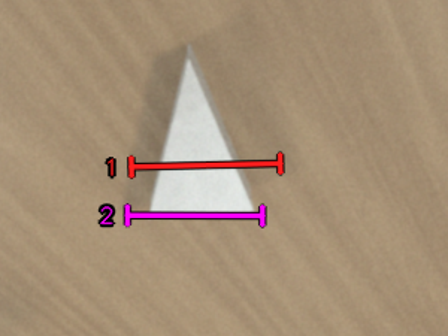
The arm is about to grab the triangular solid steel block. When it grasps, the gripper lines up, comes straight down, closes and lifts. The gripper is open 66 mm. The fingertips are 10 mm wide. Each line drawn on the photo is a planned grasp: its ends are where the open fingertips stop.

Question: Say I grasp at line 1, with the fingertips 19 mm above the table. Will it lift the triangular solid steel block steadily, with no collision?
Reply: Yes
